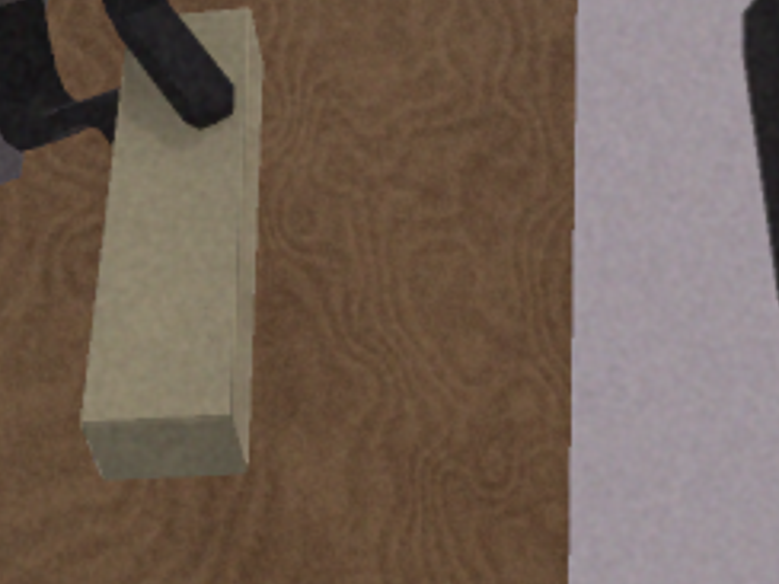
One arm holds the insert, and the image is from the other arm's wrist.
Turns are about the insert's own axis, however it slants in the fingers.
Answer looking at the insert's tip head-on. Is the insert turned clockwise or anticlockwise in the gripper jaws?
Anticlockwise
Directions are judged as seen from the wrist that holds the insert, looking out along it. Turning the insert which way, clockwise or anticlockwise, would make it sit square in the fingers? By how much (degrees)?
20° anticlockwise
